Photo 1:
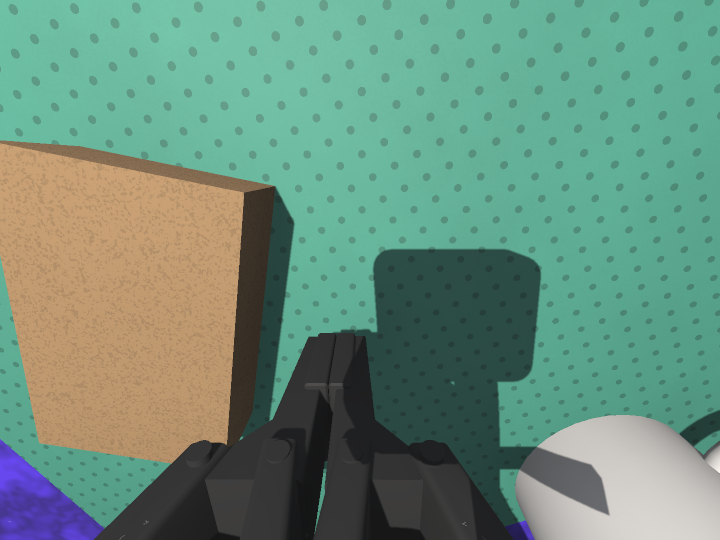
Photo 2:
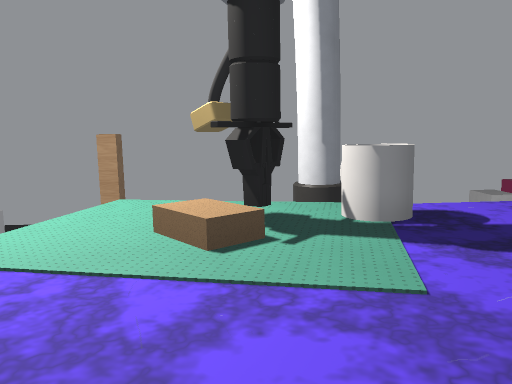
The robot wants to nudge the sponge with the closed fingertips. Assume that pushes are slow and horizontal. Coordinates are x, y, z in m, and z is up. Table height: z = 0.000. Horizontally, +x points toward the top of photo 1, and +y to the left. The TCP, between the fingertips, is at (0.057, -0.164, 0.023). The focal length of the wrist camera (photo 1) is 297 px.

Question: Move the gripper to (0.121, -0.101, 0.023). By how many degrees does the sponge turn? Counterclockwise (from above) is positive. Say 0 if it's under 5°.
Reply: 39

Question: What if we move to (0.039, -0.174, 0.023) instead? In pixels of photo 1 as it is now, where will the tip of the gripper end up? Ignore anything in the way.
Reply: (365, 406)
